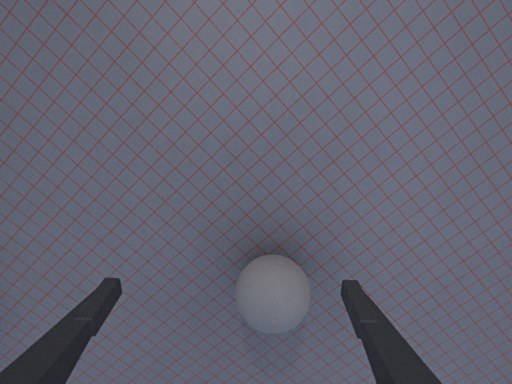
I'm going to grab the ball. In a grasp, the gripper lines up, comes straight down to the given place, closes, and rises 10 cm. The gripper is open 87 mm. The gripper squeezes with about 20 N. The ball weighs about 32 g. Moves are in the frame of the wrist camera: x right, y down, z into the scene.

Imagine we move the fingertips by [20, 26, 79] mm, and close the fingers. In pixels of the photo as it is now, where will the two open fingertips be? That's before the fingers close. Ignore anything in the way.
[204, 288] and [338, 290]

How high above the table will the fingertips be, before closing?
17 mm

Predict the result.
It's held firmly, and lifts cleanly.
